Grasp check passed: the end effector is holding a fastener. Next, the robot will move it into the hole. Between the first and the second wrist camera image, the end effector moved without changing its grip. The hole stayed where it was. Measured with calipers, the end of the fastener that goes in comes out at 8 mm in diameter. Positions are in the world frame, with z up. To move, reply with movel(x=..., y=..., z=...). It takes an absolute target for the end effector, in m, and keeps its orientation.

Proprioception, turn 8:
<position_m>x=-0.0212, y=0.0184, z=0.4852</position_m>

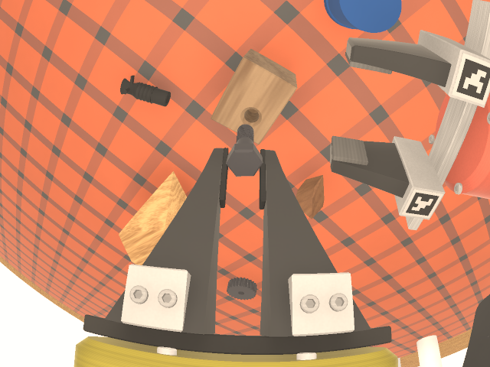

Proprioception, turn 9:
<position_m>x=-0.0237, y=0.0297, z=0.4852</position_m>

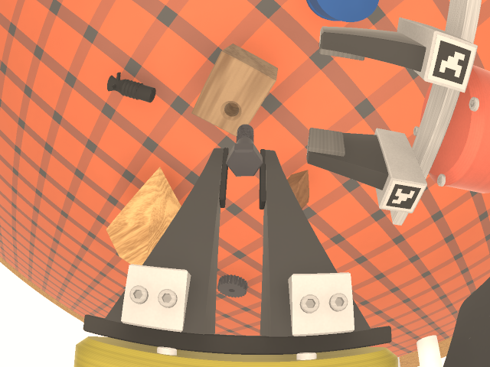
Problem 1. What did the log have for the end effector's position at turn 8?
x=-0.0212, y=0.0184, z=0.4852
